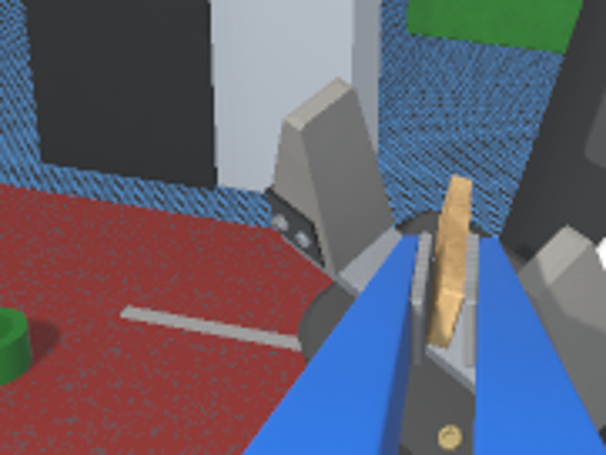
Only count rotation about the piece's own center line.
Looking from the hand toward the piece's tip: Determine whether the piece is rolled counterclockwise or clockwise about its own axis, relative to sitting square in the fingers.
clockwise
